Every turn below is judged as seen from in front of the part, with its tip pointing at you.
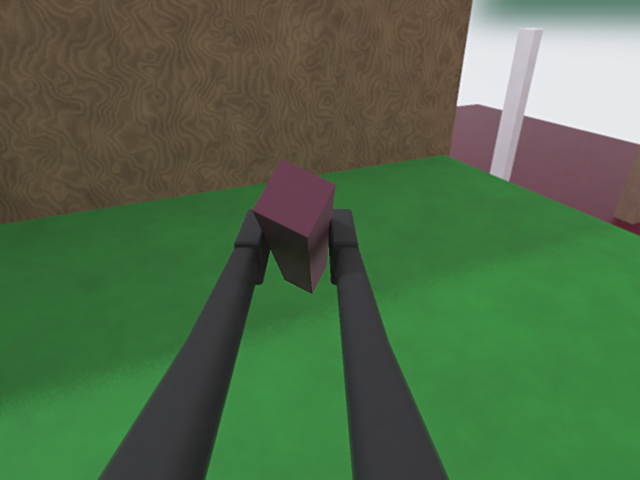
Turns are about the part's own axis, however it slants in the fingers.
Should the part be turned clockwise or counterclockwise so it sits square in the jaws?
clockwise
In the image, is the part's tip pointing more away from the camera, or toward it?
away
